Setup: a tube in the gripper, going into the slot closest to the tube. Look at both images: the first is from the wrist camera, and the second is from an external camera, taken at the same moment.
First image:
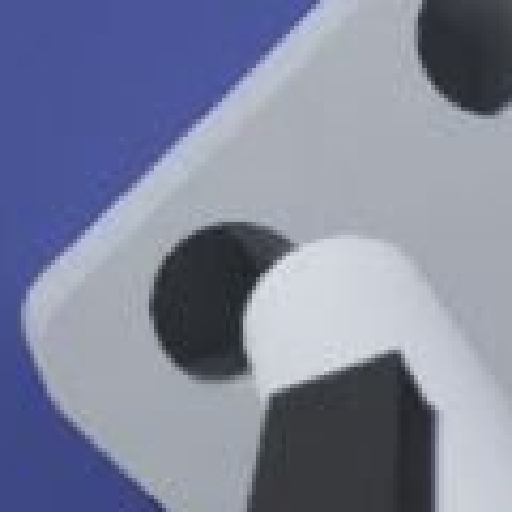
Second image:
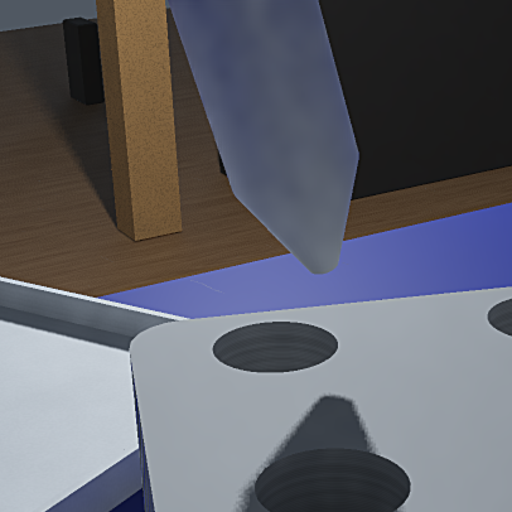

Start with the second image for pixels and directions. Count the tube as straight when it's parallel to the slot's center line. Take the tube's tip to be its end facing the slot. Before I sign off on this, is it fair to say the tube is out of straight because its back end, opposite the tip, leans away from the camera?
No

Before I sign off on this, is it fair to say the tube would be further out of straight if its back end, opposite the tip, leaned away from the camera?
No

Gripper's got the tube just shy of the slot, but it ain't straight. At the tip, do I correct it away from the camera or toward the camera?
Toward

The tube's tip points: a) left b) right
b

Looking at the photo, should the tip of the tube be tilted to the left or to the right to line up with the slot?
To the left.

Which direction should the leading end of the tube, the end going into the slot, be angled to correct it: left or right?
left

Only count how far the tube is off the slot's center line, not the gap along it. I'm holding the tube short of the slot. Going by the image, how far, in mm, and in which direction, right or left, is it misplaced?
9 mm, right

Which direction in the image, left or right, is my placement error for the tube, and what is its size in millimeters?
Right, 9 mm

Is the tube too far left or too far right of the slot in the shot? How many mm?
Right, 9 mm
